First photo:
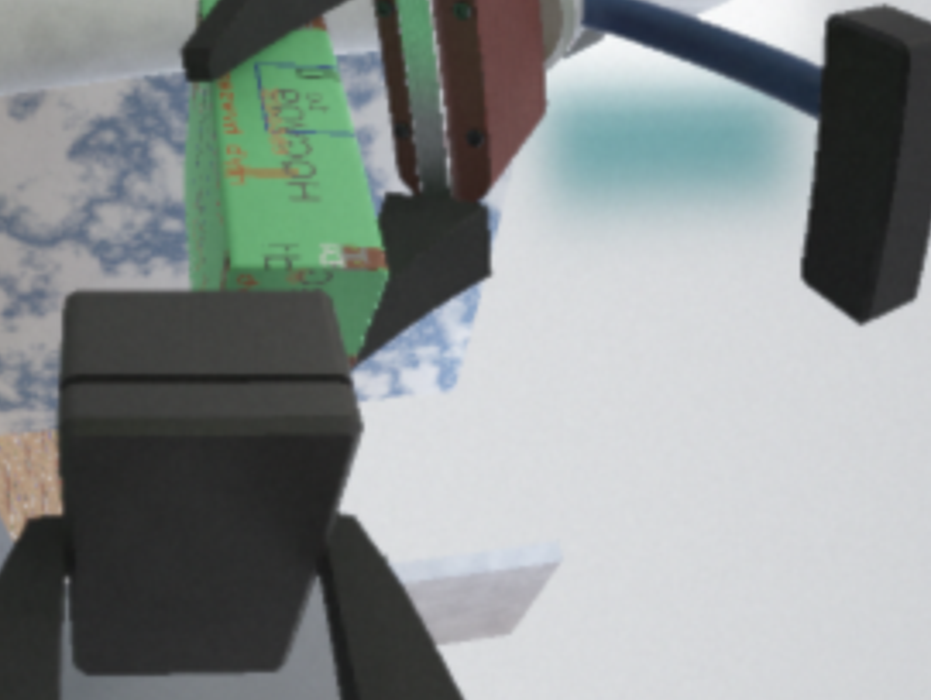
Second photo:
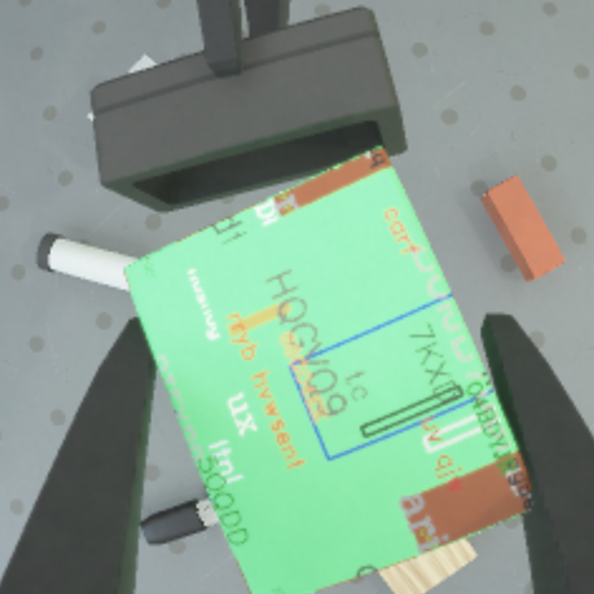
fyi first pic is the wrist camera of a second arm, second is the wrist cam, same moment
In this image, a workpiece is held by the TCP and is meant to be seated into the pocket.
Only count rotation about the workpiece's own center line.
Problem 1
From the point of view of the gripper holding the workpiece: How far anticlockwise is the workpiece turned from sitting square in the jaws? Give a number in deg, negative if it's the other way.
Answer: 16

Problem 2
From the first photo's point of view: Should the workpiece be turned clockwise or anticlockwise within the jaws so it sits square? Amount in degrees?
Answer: Anticlockwise, 16 degrees

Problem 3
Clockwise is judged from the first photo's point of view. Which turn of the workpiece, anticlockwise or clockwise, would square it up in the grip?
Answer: Anticlockwise

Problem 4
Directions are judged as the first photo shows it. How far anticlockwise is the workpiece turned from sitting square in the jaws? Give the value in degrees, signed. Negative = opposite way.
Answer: -16
